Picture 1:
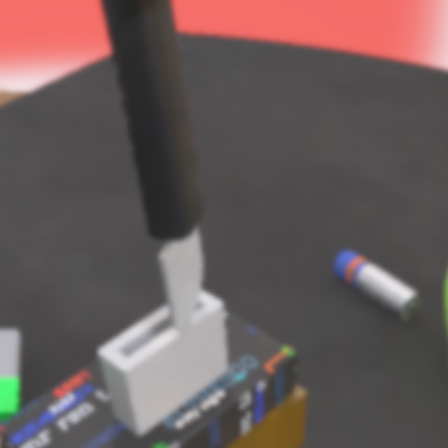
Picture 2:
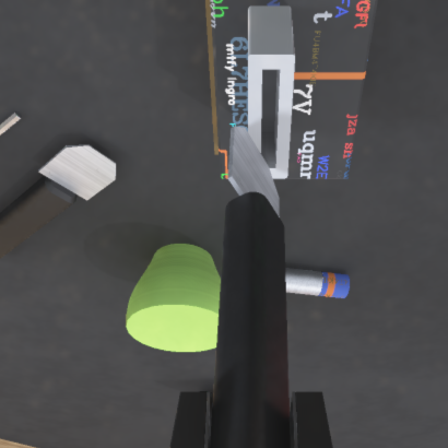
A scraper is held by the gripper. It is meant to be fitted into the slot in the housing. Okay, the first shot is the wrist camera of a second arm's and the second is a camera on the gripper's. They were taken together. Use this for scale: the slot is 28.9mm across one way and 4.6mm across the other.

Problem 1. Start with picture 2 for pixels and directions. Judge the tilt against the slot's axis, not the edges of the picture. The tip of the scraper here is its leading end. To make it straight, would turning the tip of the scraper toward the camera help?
Yes
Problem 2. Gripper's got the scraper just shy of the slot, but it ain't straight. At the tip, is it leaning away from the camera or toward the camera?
Away
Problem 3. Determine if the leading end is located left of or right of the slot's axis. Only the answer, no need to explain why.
Left
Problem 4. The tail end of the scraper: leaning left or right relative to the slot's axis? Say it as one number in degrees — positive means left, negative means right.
1
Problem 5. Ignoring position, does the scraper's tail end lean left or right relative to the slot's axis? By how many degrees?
1° left
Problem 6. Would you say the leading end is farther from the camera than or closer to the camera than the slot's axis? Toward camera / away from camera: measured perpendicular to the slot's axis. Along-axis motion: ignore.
Farther
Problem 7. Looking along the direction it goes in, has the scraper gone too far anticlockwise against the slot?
Yes
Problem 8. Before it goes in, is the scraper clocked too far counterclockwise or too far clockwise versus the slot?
counterclockwise
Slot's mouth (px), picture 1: [162, 326]
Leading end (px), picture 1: [191, 316]
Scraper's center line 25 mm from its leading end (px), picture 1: [180, 243]
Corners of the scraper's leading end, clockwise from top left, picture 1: [197, 300], [199, 300], [185, 334], [183, 334]
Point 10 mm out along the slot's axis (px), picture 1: [157, 298]
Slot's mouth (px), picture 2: [269, 122]
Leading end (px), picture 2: [256, 148]
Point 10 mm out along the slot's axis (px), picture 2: [270, 144]
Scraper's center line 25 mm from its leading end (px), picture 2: [255, 203]
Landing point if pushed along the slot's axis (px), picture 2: [256, 147]
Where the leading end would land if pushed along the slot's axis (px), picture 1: [191, 318]
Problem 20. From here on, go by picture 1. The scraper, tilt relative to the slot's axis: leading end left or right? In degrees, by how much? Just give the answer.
1° right
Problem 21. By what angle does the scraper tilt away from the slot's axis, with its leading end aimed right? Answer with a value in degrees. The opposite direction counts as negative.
1
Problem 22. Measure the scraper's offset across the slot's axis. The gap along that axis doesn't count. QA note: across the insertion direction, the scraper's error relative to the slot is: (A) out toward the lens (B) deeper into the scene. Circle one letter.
B
